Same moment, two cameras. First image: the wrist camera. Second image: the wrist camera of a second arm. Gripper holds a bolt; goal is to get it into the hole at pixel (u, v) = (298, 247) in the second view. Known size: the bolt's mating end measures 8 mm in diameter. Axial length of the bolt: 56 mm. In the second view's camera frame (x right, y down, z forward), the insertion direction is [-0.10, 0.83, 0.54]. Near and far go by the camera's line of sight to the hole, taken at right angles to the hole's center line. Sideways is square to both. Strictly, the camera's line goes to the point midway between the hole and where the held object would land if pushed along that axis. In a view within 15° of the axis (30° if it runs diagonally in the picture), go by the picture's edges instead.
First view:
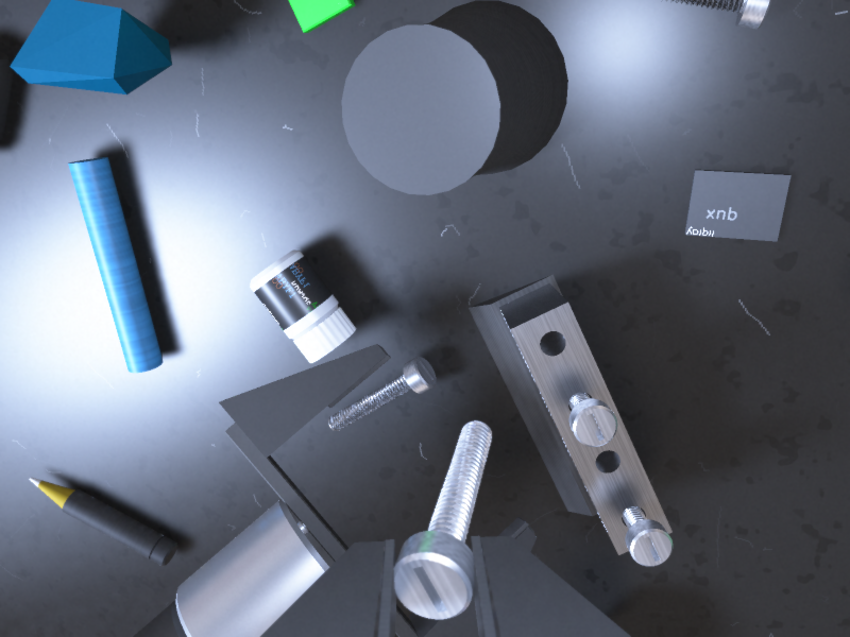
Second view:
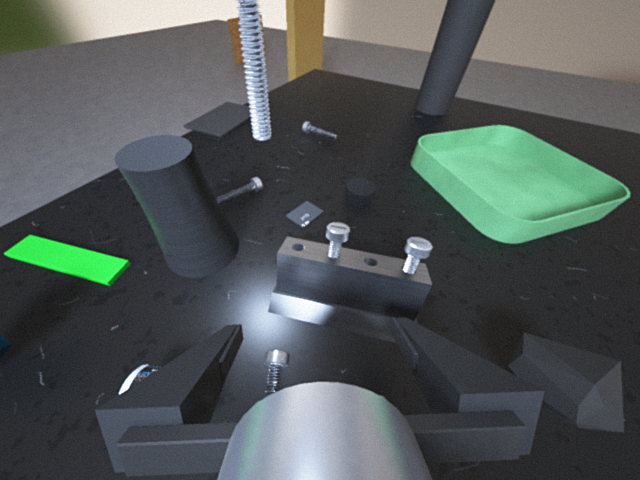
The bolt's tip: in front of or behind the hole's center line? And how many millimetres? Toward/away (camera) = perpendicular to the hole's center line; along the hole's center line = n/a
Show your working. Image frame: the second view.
The second view: tip at (262, 137), hole at (298, 247)
The first view: tip at (477, 433), hole at (552, 343)
Let g be the gap along the axis, d the offset away from the second view's camera, and s the offset to the right in the second view
s ≈ -21.4 mm
In the second view it looks 47.1 mm out along the axis: 0.83 g + 0.55 d + 0.04 s = 47.1
In the first view it looks -28.7 mm across the axis (right is positive): 0.99 d + 0.13 s = -28.7
Solving: g = 75.1 mm, d = -26.2 mm
Answer: in front, 26.2 mm

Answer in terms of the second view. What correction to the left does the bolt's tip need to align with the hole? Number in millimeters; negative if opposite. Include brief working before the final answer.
Tip at (262, 137), hole at (298, 247)
Gap along the axis ≈ 75.2 mm
Pushed straight in, it lands at (264, 269)
Its miss has a component of 32.5 px to the left
Scale that way ≈ 1.52 px/mm
Offset = 32.5 / 1.52 = 21.4 mm
Answer: -21.4

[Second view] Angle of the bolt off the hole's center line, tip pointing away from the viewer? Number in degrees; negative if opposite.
15

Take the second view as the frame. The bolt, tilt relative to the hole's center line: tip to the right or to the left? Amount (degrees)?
right, 4°

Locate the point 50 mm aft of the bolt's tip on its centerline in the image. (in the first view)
(437, 566)

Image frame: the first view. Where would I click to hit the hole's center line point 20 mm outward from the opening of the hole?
(564, 360)

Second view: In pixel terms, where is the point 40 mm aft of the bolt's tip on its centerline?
(248, 9)

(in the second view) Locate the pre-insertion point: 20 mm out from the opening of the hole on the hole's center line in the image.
(300, 222)

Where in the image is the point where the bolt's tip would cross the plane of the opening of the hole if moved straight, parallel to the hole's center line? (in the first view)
(459, 349)

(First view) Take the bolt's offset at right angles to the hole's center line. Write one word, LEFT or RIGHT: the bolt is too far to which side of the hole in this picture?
LEFT
